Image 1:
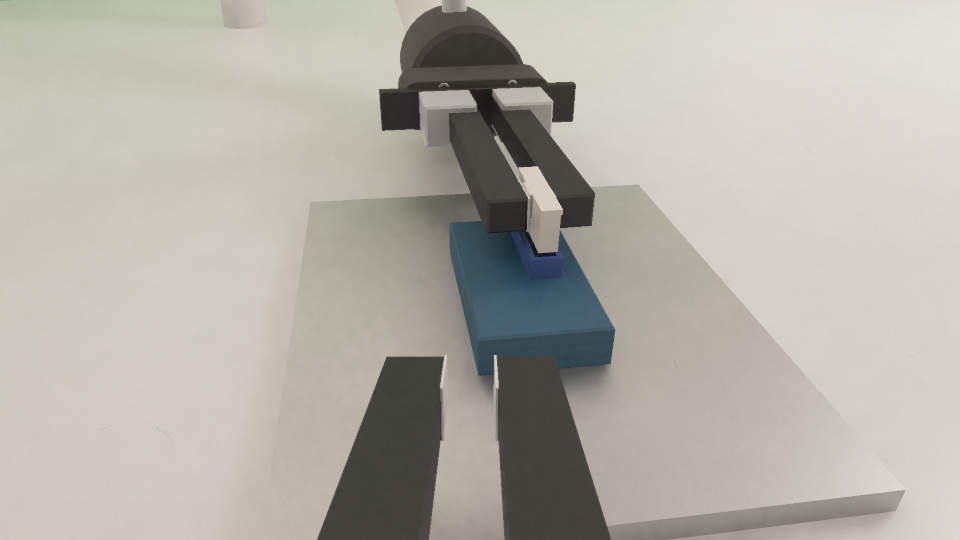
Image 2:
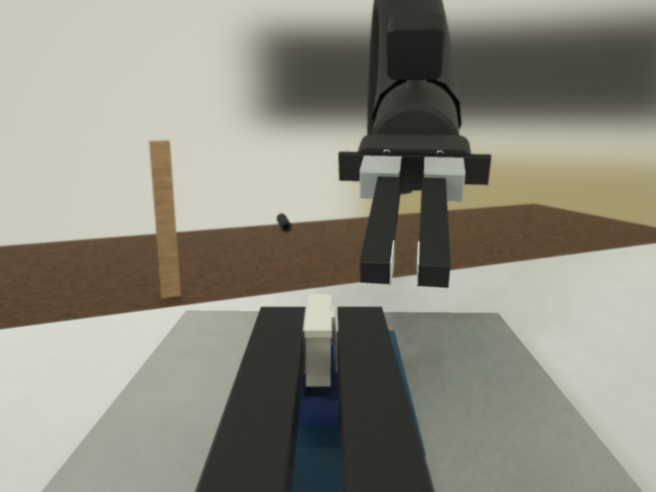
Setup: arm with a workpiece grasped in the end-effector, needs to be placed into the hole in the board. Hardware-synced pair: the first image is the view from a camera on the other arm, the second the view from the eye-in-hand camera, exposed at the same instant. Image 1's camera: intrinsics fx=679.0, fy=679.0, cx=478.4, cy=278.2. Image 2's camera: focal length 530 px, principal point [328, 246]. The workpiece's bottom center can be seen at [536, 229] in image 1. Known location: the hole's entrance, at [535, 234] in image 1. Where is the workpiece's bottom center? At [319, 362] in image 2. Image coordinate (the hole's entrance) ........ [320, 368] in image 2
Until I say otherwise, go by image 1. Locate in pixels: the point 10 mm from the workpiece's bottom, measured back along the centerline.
[538, 204]
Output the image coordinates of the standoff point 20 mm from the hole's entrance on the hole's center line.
[538, 182]
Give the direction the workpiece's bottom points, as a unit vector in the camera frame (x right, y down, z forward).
[-0.01, 0.83, 0.55]
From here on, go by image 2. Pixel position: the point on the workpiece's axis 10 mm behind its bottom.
[319, 331]
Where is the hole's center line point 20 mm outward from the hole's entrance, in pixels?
[319, 306]
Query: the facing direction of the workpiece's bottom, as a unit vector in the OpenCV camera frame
[0.00, 0.98, 0.19]
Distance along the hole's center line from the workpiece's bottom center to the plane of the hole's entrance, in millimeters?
1.9 mm
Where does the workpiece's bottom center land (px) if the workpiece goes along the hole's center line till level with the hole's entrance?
[319, 368]
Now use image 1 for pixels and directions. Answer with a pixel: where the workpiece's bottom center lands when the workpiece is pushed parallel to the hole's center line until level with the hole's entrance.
[536, 234]
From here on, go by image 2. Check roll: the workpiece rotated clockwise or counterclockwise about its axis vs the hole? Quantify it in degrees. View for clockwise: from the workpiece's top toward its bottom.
1° counterclockwise
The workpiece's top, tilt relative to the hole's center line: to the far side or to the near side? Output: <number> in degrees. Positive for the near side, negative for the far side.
-3
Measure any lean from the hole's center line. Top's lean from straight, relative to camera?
3° away from the camera.
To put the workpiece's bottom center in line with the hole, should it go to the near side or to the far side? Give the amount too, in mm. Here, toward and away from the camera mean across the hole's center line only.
0.2 mm to the near side
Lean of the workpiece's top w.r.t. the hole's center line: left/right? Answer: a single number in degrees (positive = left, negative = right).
0
